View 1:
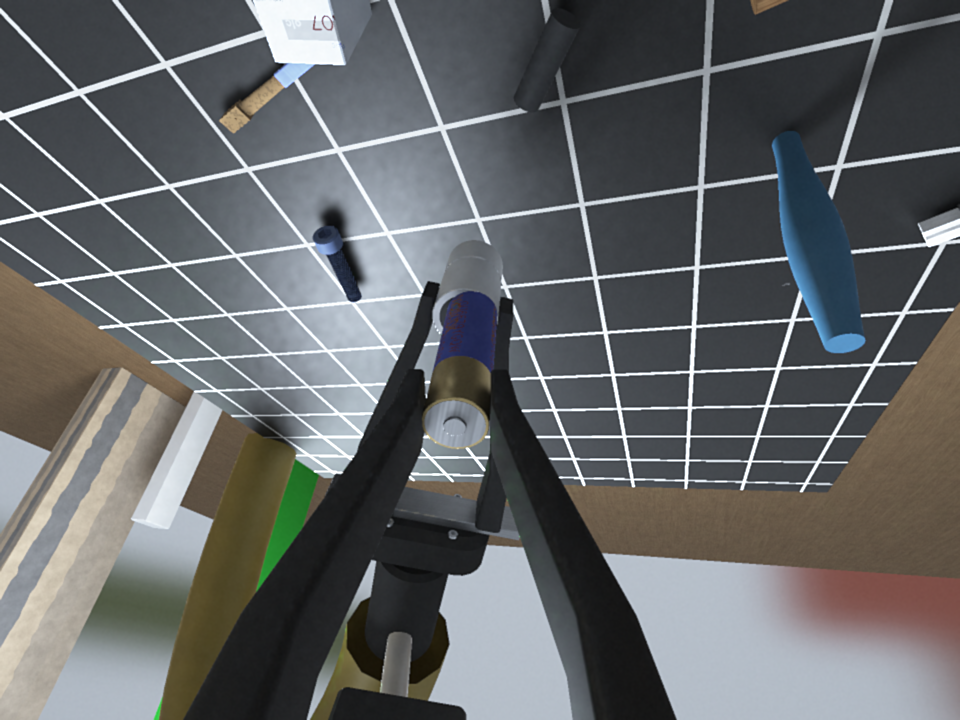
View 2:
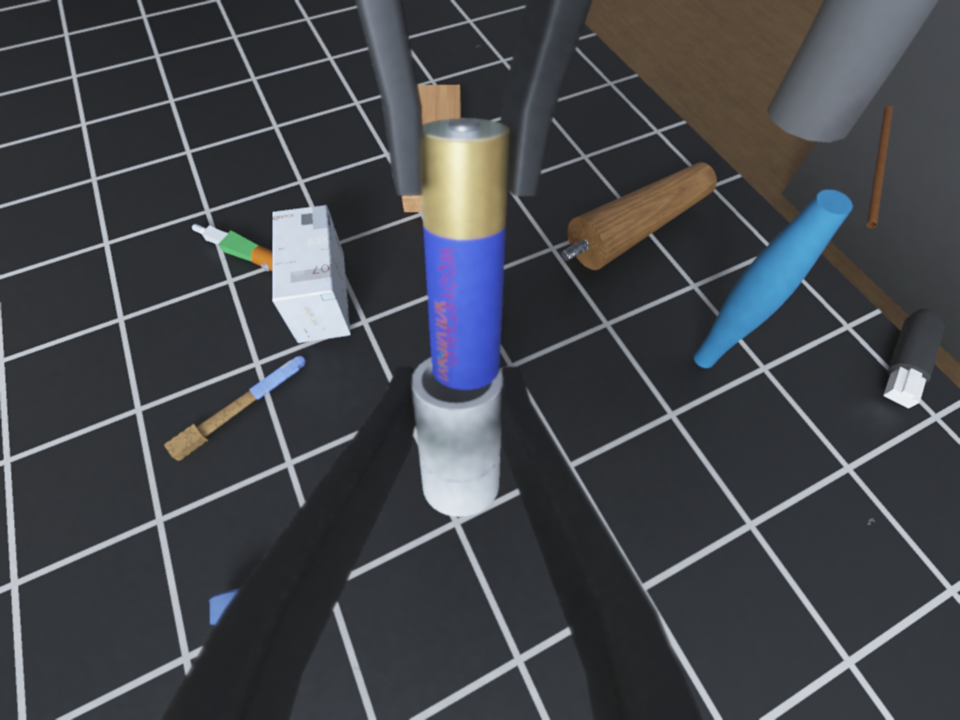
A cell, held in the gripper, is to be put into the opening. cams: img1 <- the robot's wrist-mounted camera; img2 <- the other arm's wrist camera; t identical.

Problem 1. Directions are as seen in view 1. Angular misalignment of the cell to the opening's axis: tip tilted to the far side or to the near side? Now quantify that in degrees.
1° to the far side

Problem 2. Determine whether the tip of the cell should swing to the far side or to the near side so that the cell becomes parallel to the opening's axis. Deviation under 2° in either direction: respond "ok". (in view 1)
ok

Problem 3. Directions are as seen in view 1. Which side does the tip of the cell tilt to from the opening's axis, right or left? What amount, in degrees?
1° left

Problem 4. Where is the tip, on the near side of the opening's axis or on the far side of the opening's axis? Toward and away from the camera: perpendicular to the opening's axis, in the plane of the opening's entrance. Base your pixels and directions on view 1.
Near side
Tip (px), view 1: (472, 313)
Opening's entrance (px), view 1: (464, 318)
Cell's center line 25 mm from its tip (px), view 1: (467, 345)
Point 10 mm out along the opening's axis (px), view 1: (462, 330)
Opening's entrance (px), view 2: (457, 378)
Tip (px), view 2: (465, 368)
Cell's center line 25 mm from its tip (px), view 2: (465, 299)
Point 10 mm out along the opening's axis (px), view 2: (456, 352)
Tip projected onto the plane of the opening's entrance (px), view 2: (465, 370)
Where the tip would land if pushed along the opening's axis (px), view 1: (472, 312)
